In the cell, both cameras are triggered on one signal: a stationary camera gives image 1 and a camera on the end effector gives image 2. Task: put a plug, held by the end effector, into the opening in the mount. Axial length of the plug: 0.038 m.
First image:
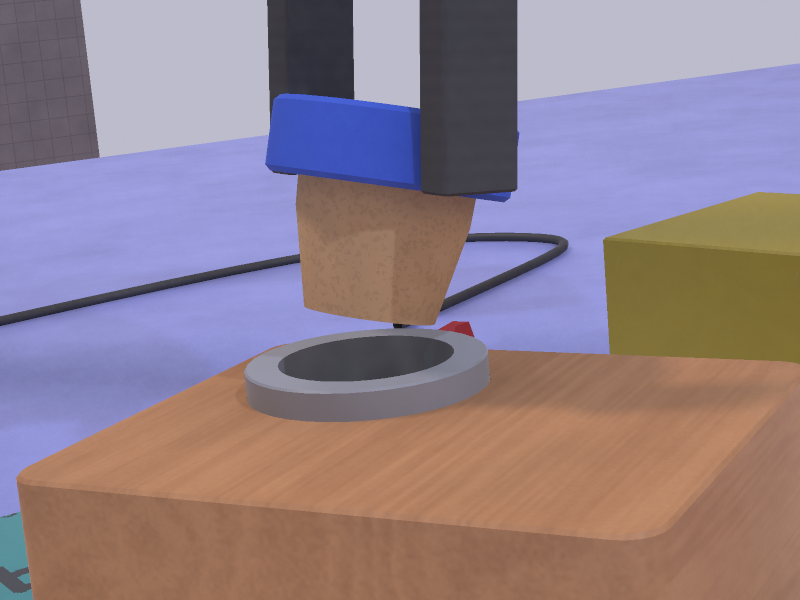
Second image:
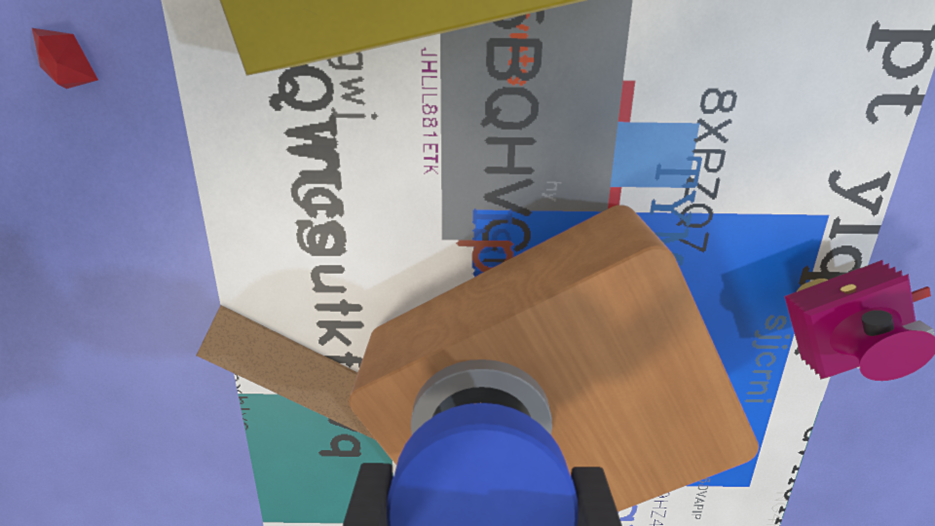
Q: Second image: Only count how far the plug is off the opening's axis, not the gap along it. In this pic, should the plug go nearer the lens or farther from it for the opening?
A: Farther
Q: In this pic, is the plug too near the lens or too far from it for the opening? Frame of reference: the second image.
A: Too near
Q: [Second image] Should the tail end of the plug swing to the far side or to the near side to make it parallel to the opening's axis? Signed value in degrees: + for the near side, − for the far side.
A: -15
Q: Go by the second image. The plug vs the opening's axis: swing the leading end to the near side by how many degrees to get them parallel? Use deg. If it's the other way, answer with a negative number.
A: 15
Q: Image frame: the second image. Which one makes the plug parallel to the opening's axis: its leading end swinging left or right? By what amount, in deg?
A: 0°
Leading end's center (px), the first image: (369, 315)
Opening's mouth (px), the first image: (365, 357)
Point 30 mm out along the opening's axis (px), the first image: (351, 197)
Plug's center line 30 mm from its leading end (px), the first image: (391, 153)
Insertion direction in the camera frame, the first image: [0.08, 0.97, 0.21]
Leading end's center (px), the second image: (480, 441)
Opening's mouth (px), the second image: (481, 429)
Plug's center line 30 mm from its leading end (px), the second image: (481, 498)
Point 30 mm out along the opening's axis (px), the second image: (483, 505)
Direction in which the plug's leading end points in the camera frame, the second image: [0.01, -0.14, 0.99]
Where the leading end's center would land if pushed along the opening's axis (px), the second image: (479, 424)
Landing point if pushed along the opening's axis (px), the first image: (373, 354)
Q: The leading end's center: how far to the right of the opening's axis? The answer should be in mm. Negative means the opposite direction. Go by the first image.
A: 1.4
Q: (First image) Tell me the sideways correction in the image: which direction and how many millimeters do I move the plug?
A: Left, 1.4 mm
